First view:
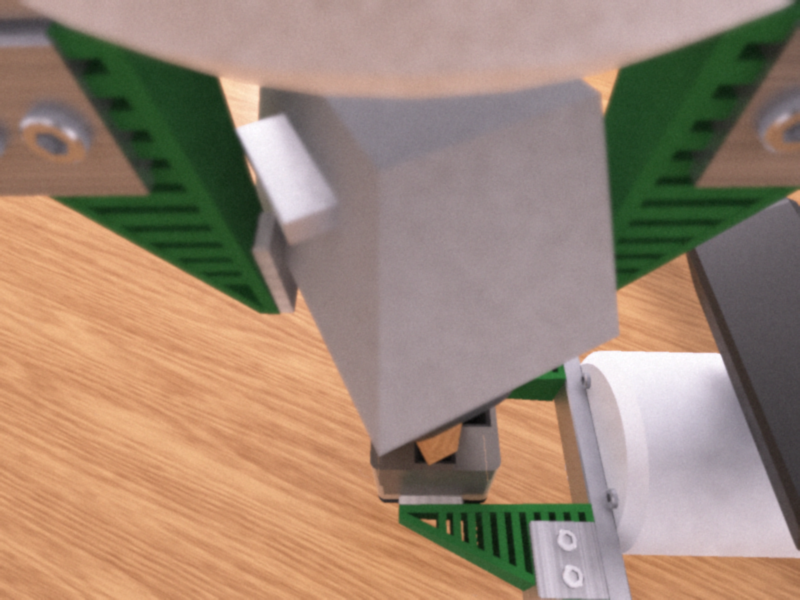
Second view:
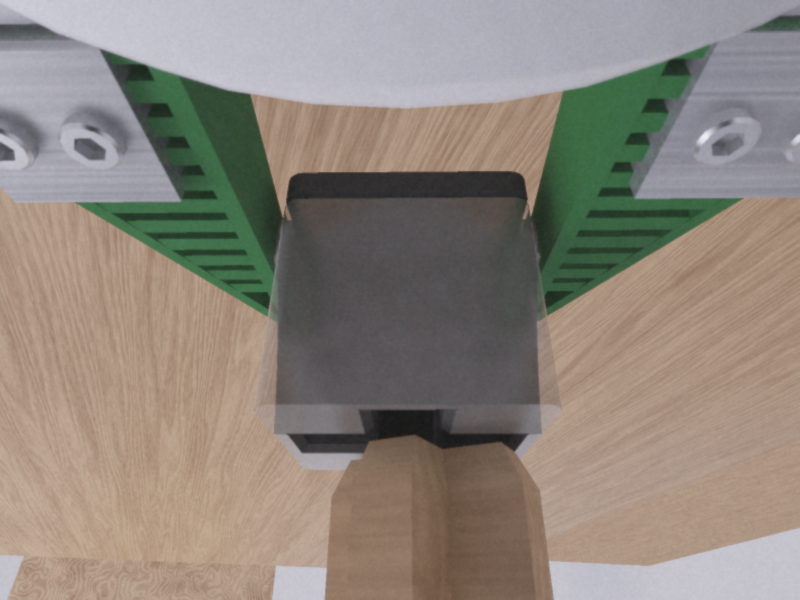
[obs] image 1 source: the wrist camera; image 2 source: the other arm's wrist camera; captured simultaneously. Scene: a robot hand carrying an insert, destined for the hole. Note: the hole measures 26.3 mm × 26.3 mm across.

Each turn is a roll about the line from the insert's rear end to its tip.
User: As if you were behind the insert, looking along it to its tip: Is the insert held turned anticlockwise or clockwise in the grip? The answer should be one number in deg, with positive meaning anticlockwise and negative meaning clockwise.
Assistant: 27

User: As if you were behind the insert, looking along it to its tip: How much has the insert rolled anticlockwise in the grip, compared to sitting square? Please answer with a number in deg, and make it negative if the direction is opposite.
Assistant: 27

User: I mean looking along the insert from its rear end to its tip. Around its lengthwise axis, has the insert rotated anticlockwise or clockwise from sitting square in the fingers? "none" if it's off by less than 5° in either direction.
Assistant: anticlockwise

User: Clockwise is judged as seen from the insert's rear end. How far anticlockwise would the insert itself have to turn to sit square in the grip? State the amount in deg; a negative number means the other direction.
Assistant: -27
